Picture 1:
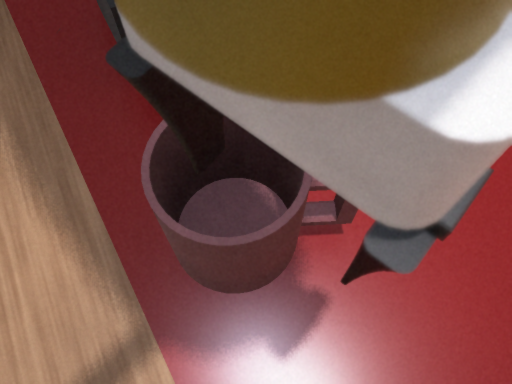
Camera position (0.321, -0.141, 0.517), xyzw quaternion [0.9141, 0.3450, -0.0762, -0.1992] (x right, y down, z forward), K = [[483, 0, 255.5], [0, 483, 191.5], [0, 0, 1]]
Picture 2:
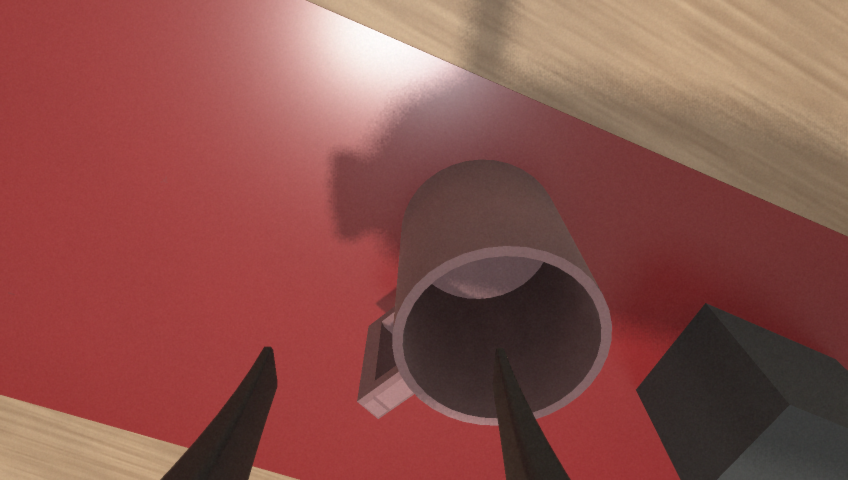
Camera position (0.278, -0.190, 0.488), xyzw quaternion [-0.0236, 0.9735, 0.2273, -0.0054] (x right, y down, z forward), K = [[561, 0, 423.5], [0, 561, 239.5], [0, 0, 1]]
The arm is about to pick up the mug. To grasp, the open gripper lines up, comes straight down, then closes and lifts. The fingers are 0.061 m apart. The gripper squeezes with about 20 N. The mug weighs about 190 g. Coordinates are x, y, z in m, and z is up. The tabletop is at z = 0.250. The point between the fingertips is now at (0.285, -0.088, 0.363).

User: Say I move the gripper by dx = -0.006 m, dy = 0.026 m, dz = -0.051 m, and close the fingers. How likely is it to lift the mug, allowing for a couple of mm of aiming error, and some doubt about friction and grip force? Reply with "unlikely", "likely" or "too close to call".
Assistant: likely
